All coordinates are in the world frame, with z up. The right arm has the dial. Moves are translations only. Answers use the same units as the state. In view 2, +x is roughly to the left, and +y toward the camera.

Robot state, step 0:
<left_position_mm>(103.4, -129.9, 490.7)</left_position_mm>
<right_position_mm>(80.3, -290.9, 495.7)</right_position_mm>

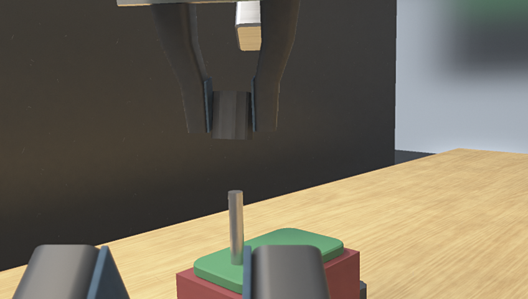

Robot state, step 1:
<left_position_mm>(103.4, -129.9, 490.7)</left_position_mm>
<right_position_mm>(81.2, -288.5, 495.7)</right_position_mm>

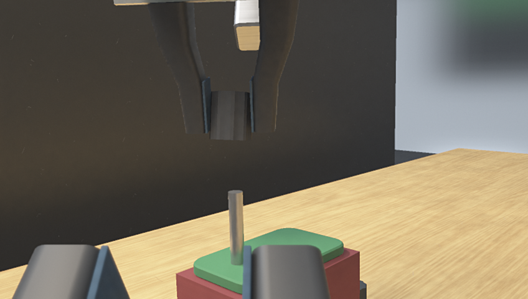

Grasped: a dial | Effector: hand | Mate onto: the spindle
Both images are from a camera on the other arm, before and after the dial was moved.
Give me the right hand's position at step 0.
(80.3, -290.9, 495.7)
